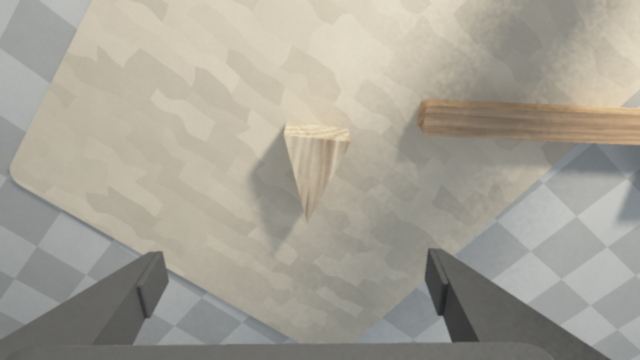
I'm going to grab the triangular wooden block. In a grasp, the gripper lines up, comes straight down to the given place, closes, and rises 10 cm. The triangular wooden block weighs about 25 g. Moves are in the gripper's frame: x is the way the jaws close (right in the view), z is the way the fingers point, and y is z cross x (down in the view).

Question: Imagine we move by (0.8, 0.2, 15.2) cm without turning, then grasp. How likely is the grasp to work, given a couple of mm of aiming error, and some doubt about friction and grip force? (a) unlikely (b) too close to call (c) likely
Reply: c

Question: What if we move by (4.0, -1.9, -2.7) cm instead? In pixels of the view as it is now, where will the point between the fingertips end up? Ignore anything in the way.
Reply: (426, 267)

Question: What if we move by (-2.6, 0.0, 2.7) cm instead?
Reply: (239, 226)

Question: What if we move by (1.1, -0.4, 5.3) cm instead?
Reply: (324, 191)
